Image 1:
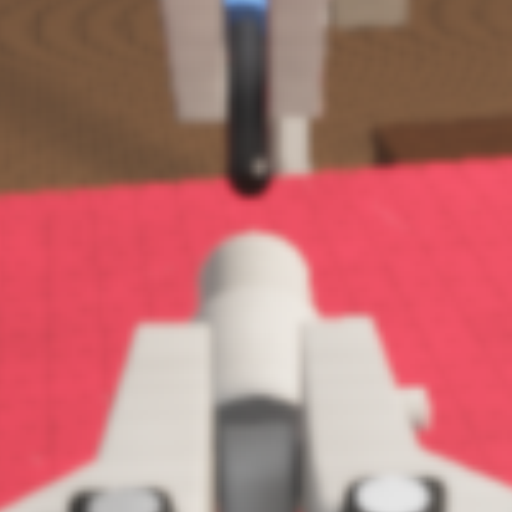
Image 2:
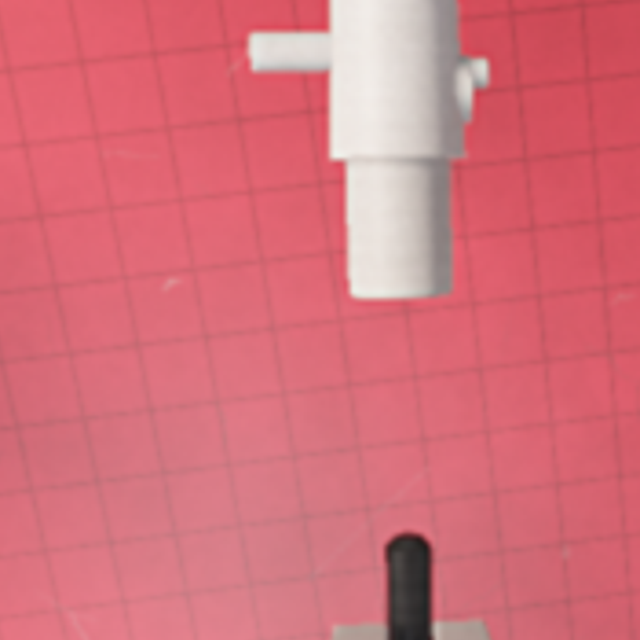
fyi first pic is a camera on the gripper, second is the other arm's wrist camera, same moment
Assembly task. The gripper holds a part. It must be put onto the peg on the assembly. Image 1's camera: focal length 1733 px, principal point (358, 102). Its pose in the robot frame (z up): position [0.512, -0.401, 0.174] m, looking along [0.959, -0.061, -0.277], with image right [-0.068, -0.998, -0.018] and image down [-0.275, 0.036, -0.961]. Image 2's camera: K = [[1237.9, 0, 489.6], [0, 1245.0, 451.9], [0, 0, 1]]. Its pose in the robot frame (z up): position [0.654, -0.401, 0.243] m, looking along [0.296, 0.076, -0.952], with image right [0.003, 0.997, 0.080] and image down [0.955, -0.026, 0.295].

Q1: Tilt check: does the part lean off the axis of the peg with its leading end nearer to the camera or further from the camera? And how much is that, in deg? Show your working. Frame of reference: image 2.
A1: If it were straight, the part would be seen about 86° from end-on
It's seen about 86° from end-on
Its rear end leans 86 - 86 = 0°
Answer: 0°
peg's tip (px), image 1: (249, 183)
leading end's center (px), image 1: (252, 282)
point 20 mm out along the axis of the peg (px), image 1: (252, 260)
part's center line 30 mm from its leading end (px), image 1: (257, 443)
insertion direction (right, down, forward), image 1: [-0.07, -0.37, 0.93]
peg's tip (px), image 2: (408, 535)
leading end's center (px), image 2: (402, 295)
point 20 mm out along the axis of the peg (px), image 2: (403, 363)
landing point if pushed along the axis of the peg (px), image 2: (408, 538)
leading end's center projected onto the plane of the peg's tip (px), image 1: (249, 172)
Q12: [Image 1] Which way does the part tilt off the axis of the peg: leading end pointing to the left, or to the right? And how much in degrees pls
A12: 0°
